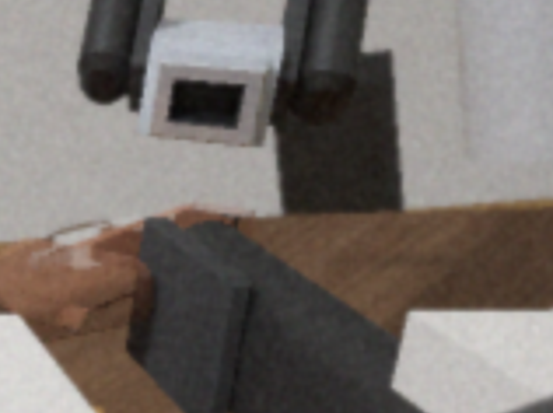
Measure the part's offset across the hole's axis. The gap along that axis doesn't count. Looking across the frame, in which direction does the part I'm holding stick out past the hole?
To the right.
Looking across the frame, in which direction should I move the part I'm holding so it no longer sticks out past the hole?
To the left.
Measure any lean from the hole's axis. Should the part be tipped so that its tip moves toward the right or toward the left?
Its tip should move toward the left.
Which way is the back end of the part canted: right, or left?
It's canted left.
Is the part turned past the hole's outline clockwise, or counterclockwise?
counterclockwise
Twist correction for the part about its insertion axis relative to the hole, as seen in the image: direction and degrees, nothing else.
clockwise 8°
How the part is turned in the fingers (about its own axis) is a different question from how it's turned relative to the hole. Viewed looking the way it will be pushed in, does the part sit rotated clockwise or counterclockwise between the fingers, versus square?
counterclockwise
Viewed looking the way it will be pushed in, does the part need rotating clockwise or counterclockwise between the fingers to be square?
clockwise
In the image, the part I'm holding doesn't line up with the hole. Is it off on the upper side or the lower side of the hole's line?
lower
